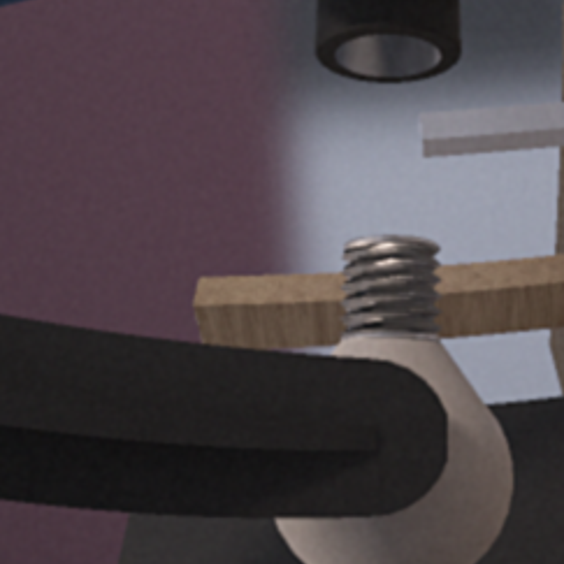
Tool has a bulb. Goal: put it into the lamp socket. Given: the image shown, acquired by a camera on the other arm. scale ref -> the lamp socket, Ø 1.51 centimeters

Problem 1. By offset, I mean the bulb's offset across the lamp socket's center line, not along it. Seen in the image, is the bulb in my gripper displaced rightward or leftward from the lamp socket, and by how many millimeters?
Rightward, 0.7 mm
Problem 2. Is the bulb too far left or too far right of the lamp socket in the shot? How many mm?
Right, 0.7 mm
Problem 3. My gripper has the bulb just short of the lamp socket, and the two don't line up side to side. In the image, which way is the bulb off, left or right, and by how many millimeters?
Right, 0.7 mm
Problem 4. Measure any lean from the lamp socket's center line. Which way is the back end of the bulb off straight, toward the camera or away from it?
Toward the camera, by 2°.
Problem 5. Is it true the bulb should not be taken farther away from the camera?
Yes
